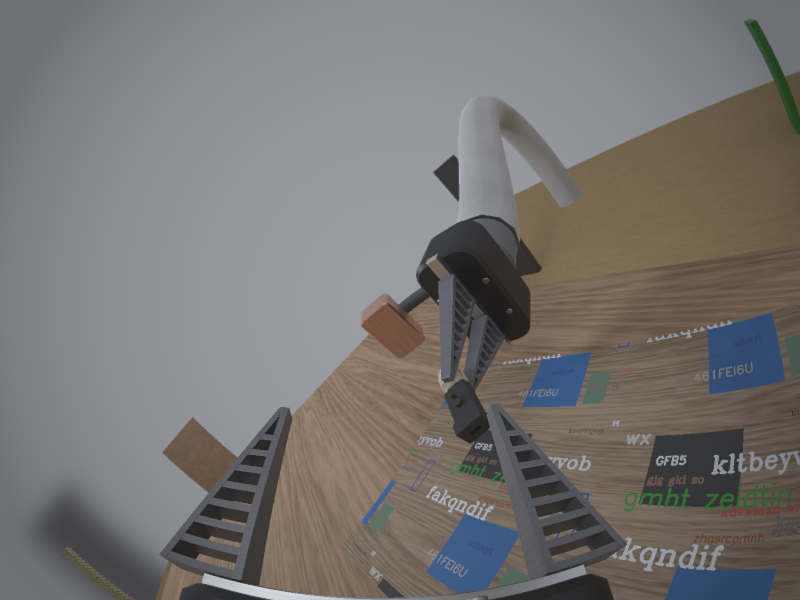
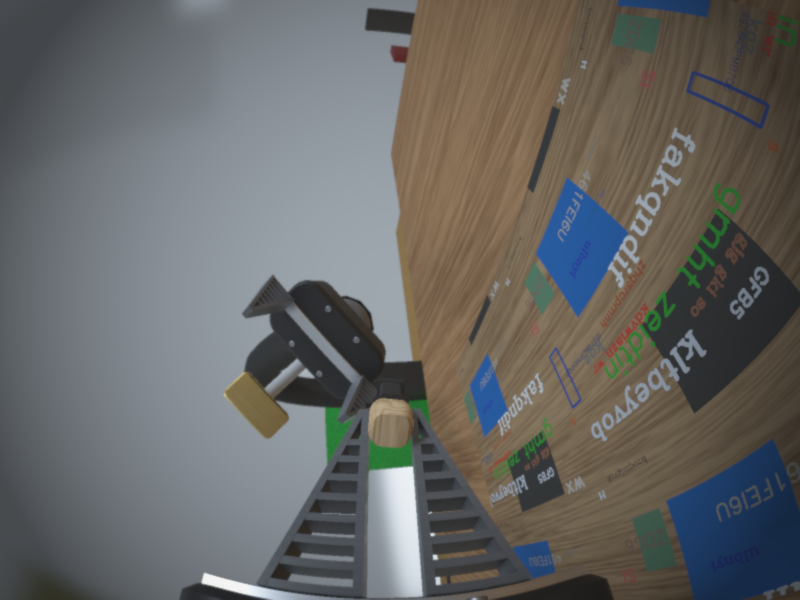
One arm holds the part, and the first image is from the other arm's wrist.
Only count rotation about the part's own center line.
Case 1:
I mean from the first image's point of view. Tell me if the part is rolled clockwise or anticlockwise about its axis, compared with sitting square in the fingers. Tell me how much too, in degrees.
Anticlockwise, 6°
